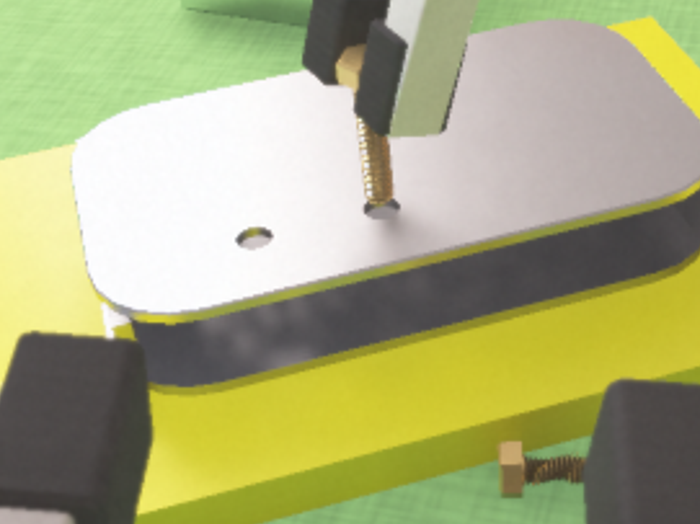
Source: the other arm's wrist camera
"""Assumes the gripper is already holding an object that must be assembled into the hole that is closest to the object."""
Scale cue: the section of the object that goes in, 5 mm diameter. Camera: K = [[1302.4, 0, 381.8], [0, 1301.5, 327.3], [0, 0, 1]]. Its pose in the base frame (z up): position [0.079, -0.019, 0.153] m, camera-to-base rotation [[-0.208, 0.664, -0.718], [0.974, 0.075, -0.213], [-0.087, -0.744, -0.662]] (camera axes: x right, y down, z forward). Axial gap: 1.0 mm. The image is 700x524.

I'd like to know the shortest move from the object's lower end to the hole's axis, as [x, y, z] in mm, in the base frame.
[2.0, 0.6, 0.0]

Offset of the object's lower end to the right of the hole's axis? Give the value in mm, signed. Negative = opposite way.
0.0

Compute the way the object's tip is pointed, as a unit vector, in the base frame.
[0.00, 0.00, -1.00]

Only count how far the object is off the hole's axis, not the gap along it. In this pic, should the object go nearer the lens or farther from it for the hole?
Nearer

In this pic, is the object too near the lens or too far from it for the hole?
Too far
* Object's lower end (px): [379, 195]
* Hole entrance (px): [381, 208]
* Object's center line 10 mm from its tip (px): [374, 144]
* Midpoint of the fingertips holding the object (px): [370, 98]
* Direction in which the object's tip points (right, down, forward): [0.09, 0.74, 0.66]
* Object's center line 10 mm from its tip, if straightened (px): [374, 144]
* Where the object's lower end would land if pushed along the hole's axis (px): [380, 200]
